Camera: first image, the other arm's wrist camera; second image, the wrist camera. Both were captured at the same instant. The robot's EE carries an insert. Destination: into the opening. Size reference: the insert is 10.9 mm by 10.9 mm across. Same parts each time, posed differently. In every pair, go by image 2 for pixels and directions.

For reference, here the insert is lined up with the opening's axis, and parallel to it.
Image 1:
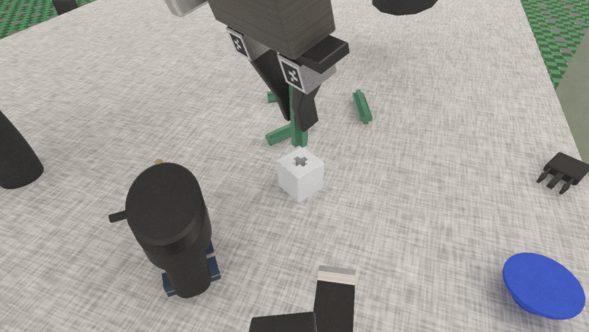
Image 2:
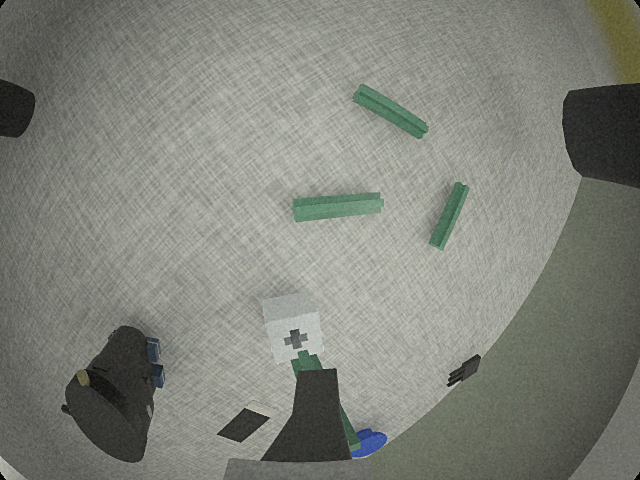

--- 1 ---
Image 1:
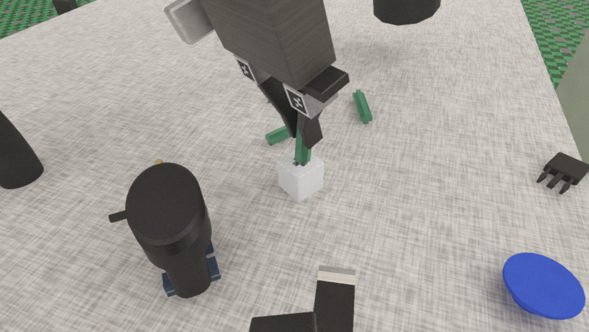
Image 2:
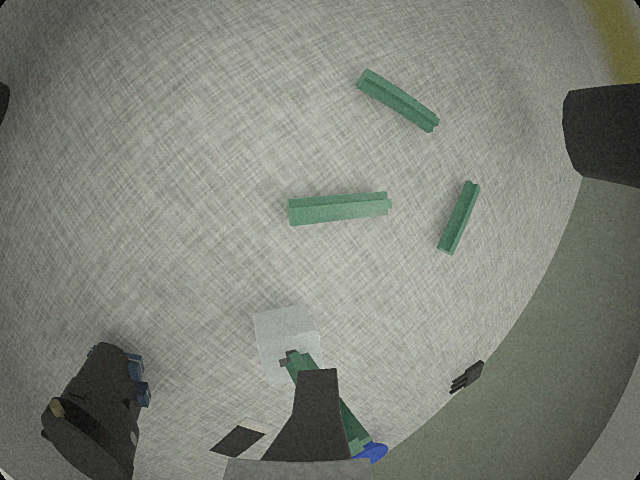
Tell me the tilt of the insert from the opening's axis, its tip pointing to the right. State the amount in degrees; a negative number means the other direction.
-6
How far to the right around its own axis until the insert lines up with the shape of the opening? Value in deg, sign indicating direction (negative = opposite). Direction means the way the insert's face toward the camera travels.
14

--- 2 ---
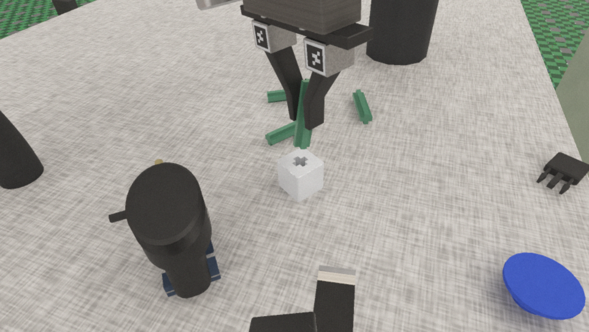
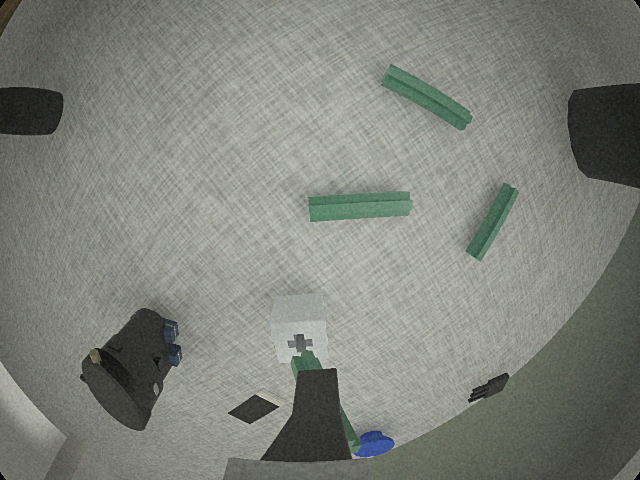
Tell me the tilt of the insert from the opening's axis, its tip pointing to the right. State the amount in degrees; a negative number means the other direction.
-13
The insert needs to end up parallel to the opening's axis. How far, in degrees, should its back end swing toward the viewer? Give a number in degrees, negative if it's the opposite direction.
-6
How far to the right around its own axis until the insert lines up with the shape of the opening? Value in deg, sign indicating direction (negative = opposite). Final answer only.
-23
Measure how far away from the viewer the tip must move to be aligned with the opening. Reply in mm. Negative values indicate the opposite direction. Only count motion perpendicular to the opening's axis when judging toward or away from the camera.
1.3

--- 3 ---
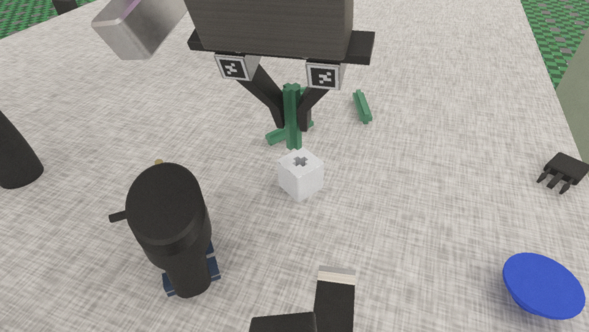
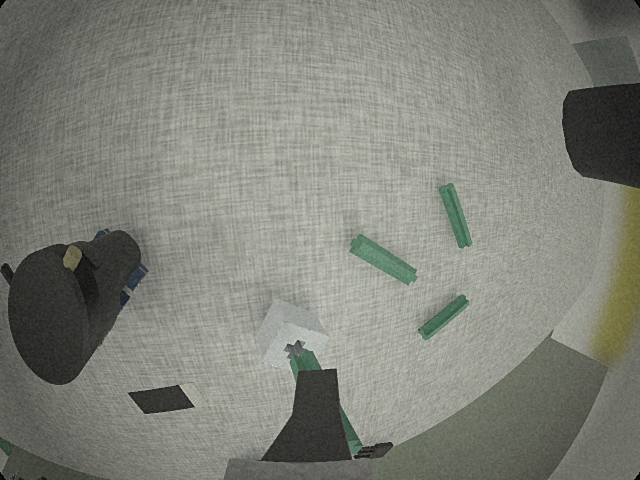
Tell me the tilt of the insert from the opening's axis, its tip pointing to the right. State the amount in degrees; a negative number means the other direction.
1
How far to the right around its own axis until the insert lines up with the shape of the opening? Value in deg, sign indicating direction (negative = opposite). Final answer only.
5
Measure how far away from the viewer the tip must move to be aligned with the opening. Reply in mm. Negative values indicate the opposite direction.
4.0
